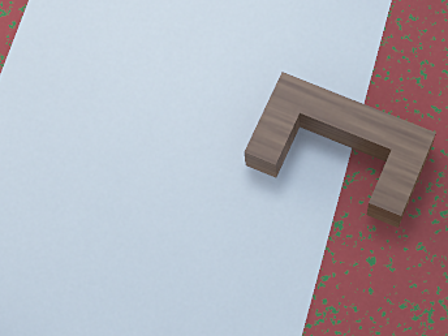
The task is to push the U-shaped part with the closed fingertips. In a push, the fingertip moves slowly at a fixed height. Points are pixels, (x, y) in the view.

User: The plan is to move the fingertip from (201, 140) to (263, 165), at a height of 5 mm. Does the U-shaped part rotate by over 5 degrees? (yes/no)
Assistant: yes

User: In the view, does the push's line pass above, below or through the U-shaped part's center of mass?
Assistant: Below it

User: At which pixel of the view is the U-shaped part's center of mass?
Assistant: (343, 140)

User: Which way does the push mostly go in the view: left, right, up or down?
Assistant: right
